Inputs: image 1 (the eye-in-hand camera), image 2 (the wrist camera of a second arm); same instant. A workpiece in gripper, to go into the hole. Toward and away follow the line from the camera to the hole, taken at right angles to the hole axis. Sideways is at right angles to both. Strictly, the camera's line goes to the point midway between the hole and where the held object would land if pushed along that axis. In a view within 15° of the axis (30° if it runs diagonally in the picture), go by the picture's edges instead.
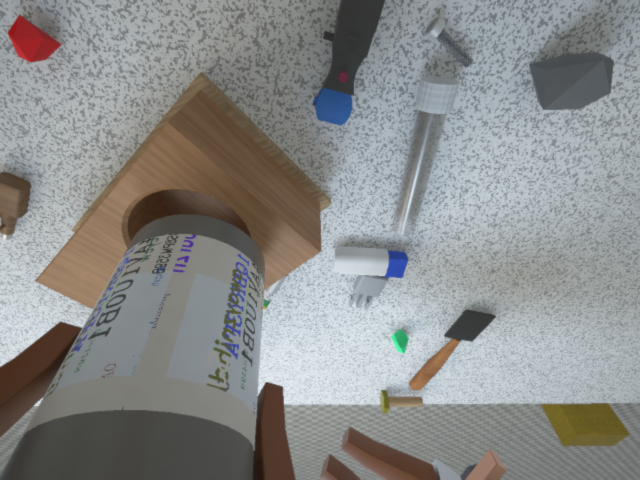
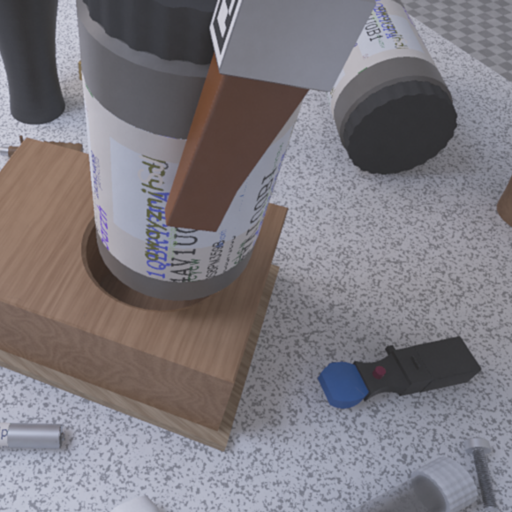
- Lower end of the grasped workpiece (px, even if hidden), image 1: (200, 264)
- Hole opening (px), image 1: (190, 244)
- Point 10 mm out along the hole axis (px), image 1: (185, 257)
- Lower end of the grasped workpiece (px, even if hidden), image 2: (174, 235)
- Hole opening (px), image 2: (159, 245)
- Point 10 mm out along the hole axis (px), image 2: (160, 230)
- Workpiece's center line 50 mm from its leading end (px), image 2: (185, 143)
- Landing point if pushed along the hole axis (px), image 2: (172, 261)
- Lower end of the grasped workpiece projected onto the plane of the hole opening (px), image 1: (209, 242)
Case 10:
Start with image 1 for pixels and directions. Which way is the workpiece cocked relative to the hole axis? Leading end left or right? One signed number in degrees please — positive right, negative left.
-4
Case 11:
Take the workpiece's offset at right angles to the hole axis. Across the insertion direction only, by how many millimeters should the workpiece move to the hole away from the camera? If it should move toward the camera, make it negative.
+5.7 mm
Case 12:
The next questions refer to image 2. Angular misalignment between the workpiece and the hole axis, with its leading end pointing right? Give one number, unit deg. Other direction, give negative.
-1
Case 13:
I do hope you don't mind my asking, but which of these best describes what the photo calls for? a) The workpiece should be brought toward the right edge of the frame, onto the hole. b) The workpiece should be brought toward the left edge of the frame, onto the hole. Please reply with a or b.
b
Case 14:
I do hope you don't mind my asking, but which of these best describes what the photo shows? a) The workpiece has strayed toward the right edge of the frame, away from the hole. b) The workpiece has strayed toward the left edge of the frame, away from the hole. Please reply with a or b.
a
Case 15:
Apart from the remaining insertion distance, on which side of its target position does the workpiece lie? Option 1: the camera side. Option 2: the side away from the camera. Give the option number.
1
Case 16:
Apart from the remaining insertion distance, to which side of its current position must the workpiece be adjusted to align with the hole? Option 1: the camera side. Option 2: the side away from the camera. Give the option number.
2
